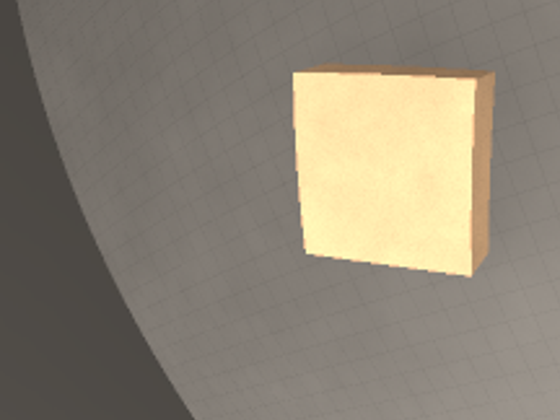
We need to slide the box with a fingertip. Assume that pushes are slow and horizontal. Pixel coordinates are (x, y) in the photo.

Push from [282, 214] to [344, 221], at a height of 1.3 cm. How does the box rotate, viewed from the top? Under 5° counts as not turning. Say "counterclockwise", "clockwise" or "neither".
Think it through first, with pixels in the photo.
In the photo, it goes mostly right.
The center of mass is at [391, 165].
The push's line passes below the center of mass.
Pushing right, below the center of mass, turns it counterclockwise.
Answer: counterclockwise
